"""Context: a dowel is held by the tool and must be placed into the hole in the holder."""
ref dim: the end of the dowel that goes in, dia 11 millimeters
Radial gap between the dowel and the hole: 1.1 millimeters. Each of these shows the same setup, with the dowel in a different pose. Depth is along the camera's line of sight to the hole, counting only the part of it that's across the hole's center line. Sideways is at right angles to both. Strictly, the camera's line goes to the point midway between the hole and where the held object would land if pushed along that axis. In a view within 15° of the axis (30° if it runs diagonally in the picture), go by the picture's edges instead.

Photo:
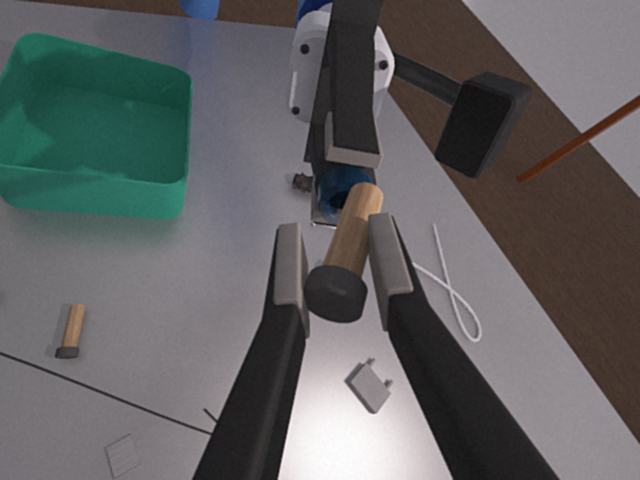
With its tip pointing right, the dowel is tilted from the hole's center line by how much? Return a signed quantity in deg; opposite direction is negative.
17
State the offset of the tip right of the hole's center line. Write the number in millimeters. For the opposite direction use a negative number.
6.9
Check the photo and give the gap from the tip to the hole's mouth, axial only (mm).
2.6 mm

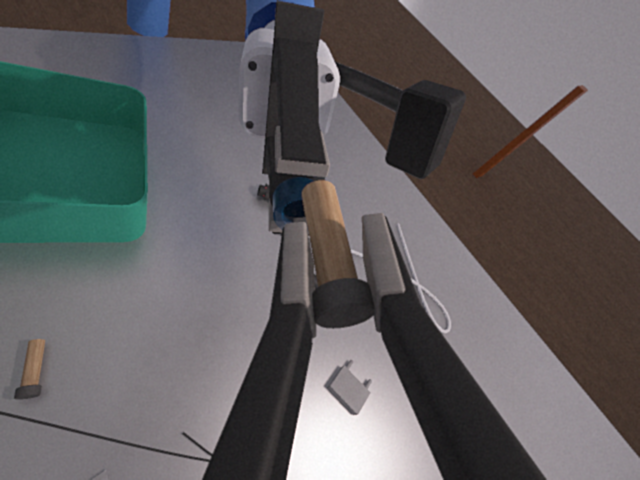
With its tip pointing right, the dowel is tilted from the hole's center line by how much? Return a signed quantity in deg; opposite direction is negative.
-2
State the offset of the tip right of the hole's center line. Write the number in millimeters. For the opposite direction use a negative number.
7.3
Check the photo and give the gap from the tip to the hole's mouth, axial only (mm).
4.9 mm

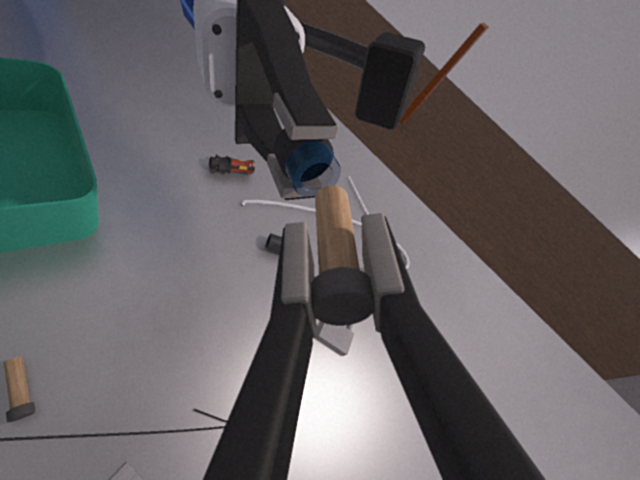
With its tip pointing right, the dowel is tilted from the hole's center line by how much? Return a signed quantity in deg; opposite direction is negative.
14
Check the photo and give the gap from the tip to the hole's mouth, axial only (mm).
19.1 mm

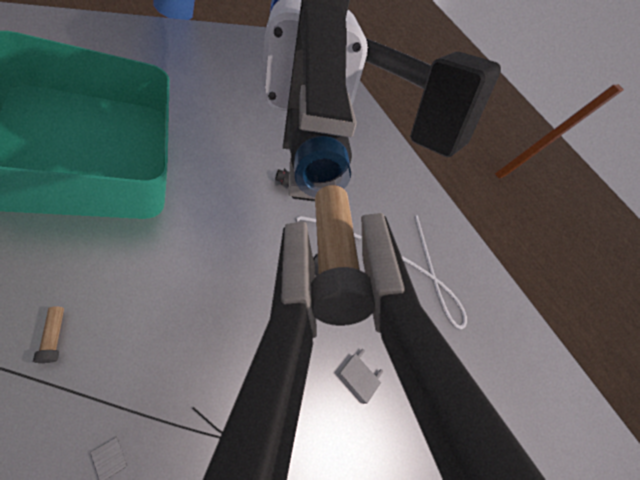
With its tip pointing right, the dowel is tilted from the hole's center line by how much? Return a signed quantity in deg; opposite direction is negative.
0
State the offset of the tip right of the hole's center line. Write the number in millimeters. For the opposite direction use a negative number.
2.1
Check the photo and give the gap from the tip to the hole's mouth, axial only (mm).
9.8 mm
